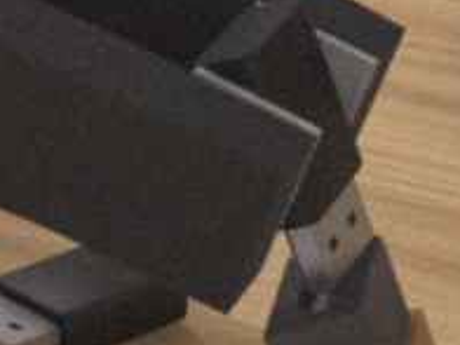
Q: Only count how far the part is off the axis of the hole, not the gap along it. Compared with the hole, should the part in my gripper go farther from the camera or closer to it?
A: It should go closer to the camera.
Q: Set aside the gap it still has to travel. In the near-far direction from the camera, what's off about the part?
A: It's too far from the camera.
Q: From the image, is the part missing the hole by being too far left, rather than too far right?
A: No
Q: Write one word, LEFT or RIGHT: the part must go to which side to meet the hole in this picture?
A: LEFT
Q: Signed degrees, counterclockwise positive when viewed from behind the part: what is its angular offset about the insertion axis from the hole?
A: -14
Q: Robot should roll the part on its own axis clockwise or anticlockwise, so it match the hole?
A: anticlockwise
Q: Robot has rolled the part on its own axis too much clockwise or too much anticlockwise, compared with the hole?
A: clockwise
